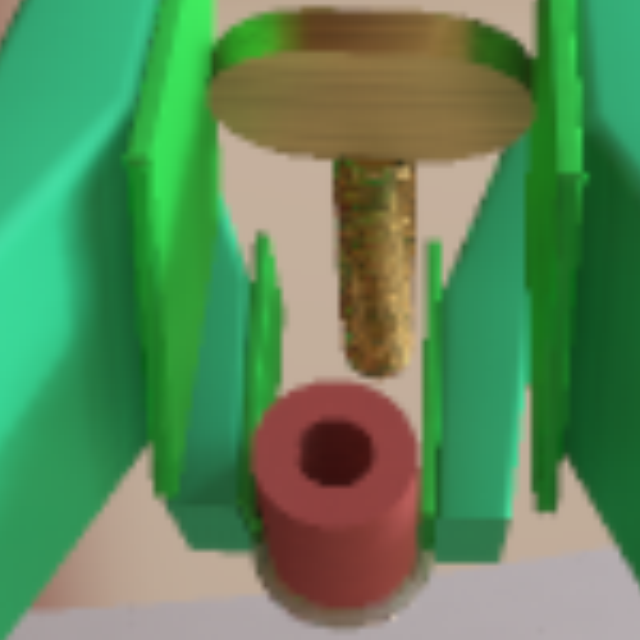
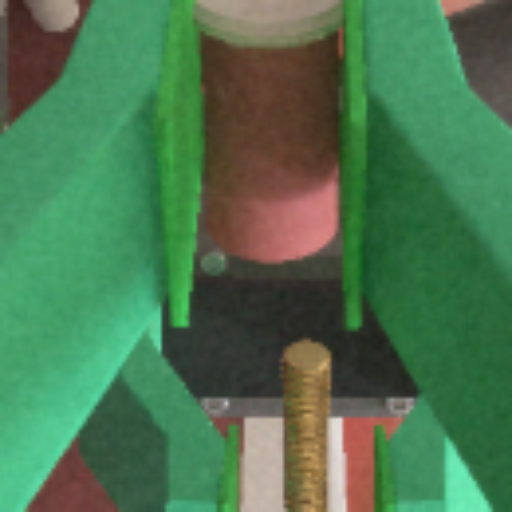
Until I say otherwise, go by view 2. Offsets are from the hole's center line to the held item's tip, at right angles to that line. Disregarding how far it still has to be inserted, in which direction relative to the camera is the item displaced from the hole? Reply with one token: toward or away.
toward
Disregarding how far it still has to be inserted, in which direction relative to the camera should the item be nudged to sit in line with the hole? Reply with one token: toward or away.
away
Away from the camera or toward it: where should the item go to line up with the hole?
Away from it
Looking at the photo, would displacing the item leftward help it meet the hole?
Yes
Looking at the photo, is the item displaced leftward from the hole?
No
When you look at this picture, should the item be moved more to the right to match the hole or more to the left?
left
